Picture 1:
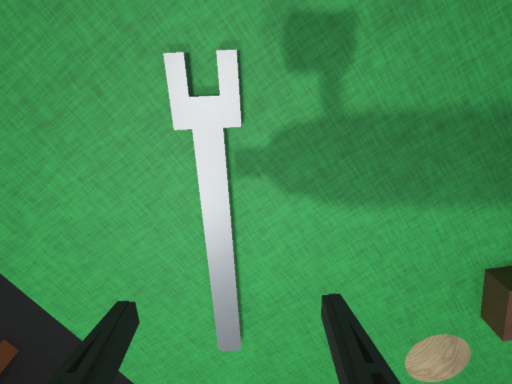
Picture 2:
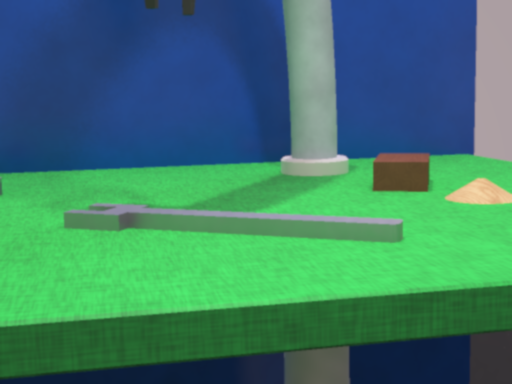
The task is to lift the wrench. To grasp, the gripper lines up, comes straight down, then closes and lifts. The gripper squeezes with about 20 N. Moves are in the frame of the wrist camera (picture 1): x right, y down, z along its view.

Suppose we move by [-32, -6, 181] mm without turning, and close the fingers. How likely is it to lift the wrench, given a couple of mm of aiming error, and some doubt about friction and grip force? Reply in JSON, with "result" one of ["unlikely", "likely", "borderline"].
{"result": "likely"}
